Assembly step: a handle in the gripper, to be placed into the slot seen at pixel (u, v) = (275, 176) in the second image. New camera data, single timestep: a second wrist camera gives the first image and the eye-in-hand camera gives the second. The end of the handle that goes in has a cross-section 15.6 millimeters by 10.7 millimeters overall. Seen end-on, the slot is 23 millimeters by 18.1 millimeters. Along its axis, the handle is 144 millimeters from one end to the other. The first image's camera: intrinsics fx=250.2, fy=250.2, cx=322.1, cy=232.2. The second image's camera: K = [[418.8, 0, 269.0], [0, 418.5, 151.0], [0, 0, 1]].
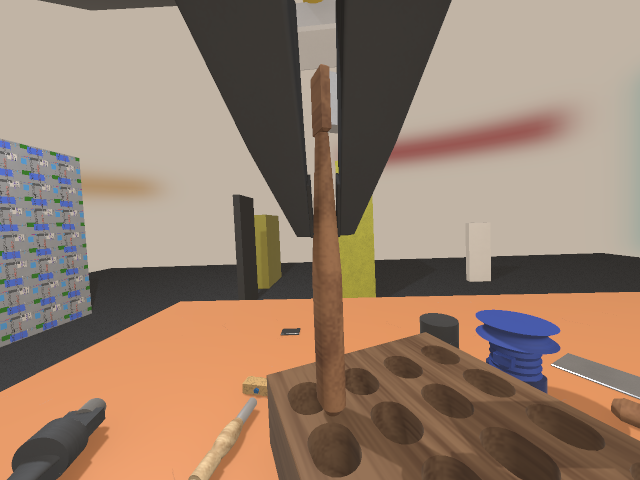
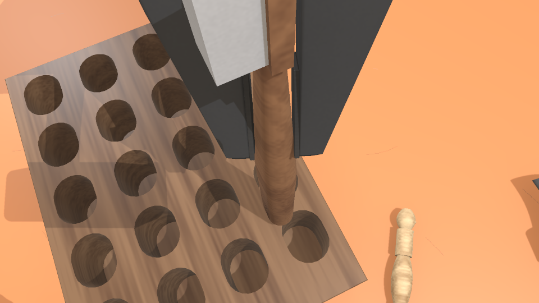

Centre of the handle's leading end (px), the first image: (331,408)
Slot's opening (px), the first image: (333,446)
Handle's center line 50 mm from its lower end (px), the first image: (327,295)
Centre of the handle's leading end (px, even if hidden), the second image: (277,210)
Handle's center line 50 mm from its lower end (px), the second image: (275,173)
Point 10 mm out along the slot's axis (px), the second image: (275,169)
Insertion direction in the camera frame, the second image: [0.03, 0.36, 0.93]
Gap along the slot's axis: 2.5 mm
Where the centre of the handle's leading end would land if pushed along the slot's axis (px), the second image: (278,211)
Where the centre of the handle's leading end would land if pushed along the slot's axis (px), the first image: (331,413)

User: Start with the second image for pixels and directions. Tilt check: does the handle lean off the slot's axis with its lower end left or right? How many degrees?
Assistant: 0°

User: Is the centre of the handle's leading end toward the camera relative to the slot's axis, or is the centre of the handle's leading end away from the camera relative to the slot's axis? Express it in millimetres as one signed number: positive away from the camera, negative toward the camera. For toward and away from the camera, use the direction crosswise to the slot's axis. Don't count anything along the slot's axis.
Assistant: -16.0

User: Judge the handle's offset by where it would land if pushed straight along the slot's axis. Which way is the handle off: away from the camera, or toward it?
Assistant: toward

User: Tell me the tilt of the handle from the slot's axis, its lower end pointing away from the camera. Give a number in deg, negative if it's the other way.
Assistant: 0

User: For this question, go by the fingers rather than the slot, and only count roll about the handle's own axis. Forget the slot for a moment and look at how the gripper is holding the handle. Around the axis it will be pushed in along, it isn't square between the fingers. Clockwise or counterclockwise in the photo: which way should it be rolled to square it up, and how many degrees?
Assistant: clockwise, 23 degrees

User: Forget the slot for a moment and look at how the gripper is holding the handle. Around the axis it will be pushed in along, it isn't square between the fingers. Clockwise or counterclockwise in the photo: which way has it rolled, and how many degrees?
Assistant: counterclockwise, 23 degrees
